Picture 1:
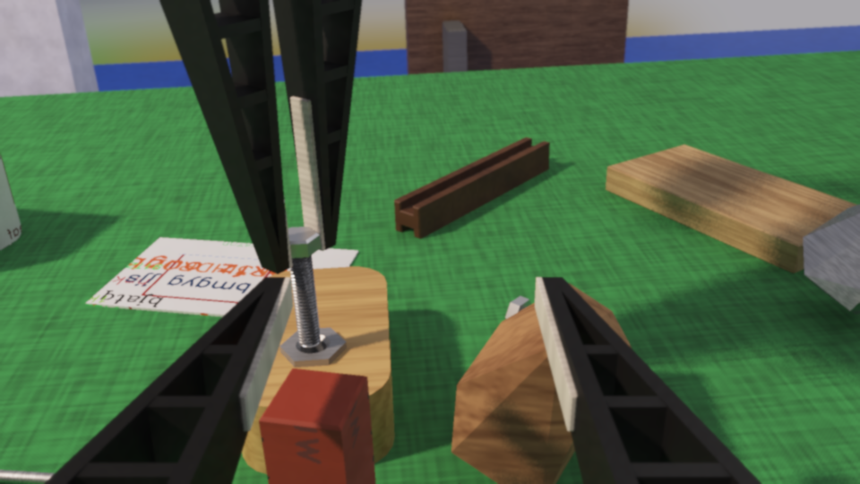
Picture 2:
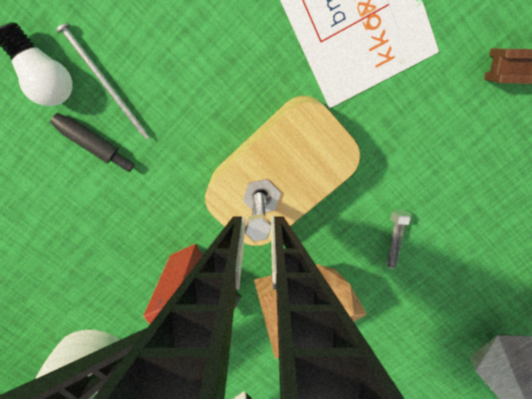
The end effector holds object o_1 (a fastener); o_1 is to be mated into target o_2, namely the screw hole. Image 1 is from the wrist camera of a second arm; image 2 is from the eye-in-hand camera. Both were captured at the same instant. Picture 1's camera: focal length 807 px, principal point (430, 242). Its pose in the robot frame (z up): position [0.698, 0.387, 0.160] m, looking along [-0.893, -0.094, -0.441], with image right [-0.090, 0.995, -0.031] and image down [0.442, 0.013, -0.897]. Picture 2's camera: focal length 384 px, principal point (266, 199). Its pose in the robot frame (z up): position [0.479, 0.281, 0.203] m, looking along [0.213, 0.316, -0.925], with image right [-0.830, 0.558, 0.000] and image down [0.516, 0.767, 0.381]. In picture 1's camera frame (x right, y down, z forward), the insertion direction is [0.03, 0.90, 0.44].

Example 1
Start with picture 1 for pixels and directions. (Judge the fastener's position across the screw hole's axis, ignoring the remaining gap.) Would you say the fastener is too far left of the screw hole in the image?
Yes

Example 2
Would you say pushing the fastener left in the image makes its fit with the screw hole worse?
Yes
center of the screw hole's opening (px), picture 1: (313, 343)
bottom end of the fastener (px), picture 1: (310, 341)
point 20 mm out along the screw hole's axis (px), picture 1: (305, 278)
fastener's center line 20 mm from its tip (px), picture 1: (302, 276)
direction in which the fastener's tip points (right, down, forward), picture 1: [0.03, 0.90, 0.44]
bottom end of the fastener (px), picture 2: (259, 198)
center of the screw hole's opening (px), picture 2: (261, 197)
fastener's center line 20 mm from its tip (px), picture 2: (258, 217)
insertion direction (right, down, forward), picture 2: [0.00, -0.38, 0.92]
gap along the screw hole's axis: 1.3 mm
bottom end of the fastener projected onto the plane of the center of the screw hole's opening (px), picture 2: (259, 197)
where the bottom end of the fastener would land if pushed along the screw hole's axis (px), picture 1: (310, 345)
